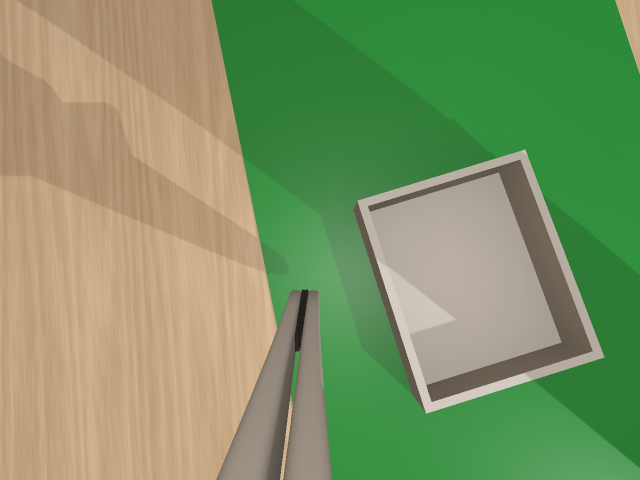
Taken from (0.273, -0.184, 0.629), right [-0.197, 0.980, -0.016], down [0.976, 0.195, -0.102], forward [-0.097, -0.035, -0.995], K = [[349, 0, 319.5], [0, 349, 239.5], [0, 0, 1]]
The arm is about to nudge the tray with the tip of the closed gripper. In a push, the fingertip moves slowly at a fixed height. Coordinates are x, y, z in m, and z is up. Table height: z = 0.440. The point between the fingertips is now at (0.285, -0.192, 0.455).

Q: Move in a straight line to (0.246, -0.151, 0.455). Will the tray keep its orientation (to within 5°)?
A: No

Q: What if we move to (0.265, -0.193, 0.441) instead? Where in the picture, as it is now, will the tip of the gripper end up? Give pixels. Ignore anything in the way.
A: (313, 258)

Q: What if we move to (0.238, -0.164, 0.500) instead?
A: (397, 195)

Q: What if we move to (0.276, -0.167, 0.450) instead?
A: (357, 288)

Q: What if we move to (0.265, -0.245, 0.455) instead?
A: (211, 235)
